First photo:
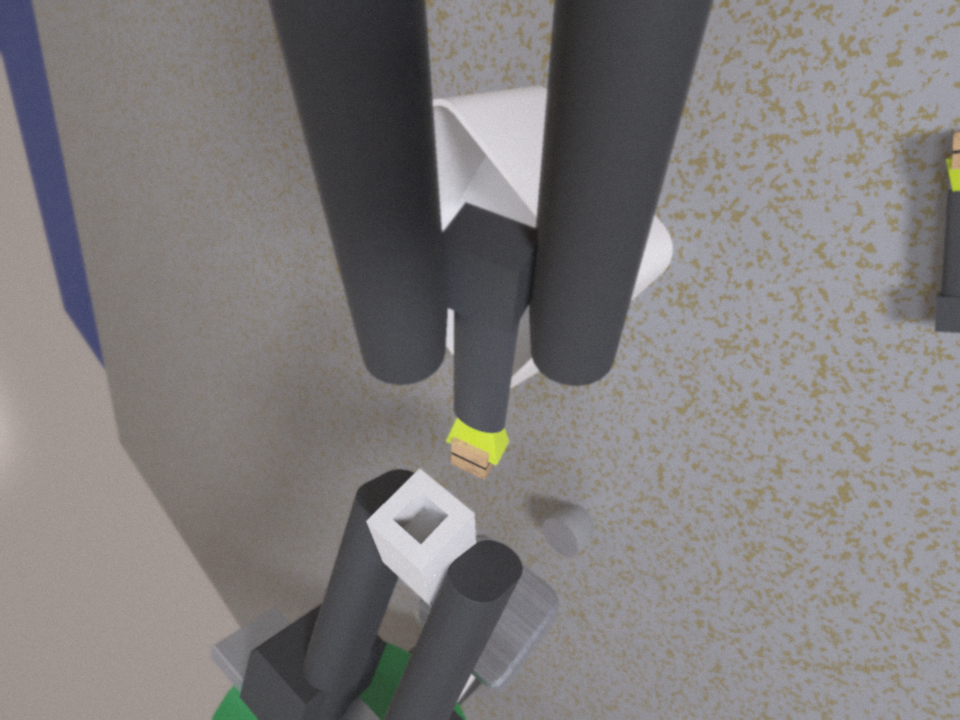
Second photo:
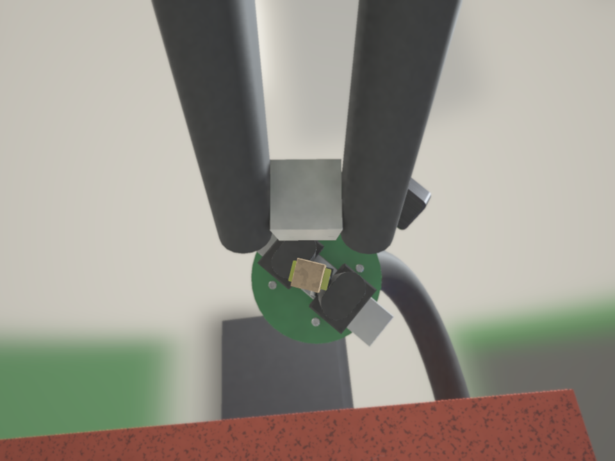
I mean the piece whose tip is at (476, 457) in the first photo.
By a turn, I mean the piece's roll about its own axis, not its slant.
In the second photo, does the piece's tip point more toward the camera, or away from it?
toward
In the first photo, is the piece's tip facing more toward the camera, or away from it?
away
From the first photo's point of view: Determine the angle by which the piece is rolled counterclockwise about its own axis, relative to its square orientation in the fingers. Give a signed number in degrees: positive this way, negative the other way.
-26
